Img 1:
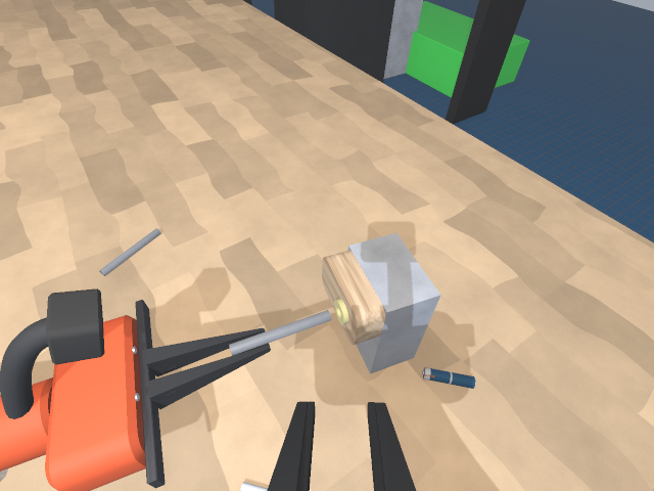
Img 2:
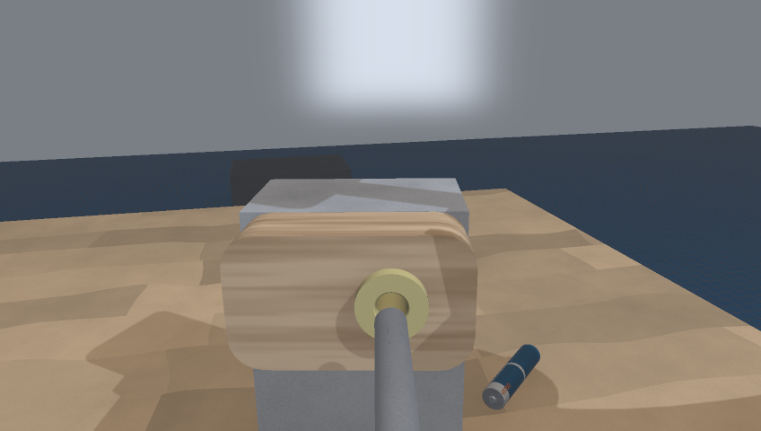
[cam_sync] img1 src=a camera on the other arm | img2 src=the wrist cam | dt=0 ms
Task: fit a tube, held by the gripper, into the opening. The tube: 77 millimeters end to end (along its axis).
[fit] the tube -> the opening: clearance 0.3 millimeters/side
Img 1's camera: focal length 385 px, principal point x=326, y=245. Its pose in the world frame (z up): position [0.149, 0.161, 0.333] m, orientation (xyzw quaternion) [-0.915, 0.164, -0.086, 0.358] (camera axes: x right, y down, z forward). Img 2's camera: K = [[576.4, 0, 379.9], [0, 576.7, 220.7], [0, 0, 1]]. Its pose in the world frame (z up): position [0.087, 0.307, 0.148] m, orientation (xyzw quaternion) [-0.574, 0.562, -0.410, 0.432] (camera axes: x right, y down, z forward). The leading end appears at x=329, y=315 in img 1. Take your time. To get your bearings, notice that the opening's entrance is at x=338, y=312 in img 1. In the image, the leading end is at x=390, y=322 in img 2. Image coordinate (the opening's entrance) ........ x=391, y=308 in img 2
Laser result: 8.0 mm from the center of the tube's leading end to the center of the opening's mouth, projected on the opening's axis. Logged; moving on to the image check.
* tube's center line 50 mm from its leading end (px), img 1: x=266, y=337
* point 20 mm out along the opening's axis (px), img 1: x=314, y=319
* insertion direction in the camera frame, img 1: [0.93, -0.24, 0.28]
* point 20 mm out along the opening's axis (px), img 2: x=390, y=345
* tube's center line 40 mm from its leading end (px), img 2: x=396, y=419
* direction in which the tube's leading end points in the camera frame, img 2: [-0.01, -0.29, 0.96]
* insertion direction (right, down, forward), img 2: [0.03, -0.29, 0.96]
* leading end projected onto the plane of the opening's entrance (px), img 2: x=391, y=308
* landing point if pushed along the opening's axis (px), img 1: x=338, y=312
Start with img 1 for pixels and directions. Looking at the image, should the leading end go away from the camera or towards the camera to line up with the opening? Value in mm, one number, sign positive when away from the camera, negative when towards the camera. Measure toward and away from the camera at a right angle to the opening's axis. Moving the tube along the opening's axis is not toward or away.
0
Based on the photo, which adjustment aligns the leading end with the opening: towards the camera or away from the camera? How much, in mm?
0 mm
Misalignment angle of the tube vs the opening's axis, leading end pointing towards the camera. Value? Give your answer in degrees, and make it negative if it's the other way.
-1
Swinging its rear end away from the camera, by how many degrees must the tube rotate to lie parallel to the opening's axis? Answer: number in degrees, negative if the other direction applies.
1
